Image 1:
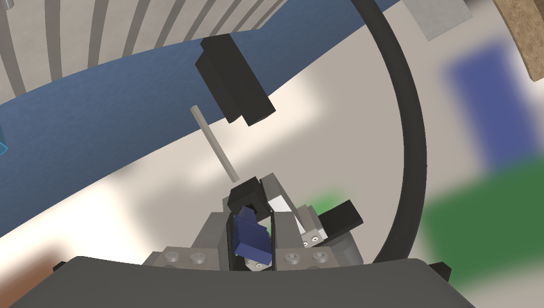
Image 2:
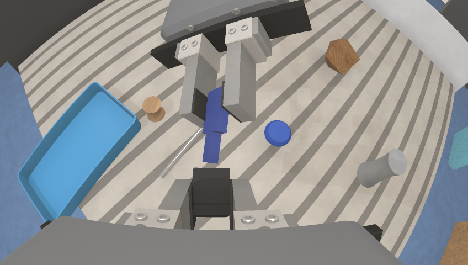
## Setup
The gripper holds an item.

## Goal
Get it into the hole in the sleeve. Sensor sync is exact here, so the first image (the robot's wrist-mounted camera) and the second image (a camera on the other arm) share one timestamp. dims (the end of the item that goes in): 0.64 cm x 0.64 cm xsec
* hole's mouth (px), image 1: [249, 210]
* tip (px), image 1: [245, 212]
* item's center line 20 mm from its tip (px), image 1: [249, 229]
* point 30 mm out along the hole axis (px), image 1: [247, 239]
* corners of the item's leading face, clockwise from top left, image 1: [243, 205], [253, 209], [248, 219], [238, 214]
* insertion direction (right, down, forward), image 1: [-0.05, -0.25, 0.97]
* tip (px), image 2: [209, 162]
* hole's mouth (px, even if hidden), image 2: [212, 168]
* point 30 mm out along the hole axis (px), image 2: [212, 114]
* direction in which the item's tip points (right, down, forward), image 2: [-0.12, 0.98, -0.16]
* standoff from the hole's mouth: 3 mm
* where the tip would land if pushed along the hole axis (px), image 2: [209, 168]
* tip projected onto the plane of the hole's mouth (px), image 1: [246, 209]

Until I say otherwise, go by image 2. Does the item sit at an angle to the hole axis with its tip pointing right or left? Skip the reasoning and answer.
left

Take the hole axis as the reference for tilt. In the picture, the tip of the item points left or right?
left

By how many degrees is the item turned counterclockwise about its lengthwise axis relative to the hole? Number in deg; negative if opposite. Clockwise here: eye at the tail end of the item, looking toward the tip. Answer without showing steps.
31

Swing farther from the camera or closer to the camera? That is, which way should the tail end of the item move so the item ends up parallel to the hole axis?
farther

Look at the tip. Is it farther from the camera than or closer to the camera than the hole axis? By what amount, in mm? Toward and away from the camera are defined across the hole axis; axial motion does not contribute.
1 mm farther

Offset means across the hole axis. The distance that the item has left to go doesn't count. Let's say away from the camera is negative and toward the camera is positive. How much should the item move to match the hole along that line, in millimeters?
+1 mm

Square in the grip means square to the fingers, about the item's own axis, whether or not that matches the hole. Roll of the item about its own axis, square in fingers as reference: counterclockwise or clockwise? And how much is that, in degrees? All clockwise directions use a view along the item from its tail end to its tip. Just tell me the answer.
30 deg clockwise
